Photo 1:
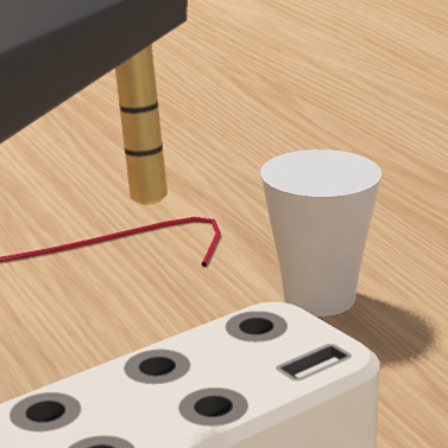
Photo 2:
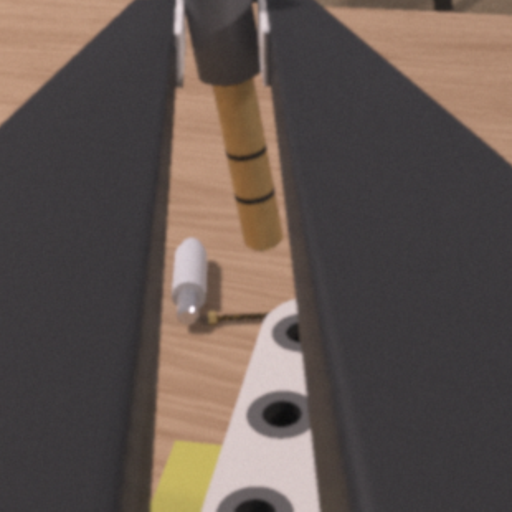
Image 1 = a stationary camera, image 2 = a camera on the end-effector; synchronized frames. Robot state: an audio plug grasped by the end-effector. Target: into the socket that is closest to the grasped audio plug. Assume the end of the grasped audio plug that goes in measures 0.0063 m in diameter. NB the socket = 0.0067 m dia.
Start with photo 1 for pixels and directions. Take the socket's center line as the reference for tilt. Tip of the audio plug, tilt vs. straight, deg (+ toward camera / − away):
2.9°
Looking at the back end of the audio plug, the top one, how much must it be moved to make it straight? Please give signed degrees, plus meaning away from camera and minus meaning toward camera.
-2.9°
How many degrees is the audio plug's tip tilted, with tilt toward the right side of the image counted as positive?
3.5°
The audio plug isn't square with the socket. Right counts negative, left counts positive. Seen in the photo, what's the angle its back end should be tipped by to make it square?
-3.5°
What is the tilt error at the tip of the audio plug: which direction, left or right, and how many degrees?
Right, 3.5°
